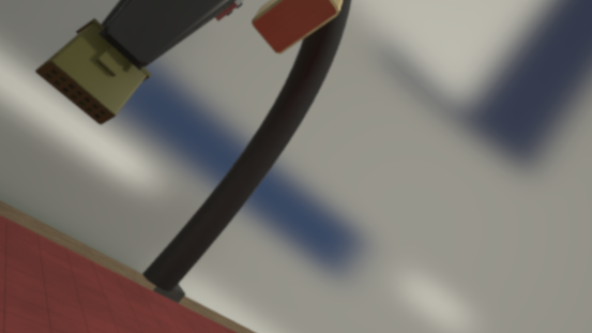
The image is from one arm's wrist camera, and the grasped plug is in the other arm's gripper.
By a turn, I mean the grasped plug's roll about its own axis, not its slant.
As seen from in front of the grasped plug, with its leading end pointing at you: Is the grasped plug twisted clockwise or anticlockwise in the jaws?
clockwise
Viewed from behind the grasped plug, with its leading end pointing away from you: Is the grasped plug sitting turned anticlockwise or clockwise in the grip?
anticlockwise
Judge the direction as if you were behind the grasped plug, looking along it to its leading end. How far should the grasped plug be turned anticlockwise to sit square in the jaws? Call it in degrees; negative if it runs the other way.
-5
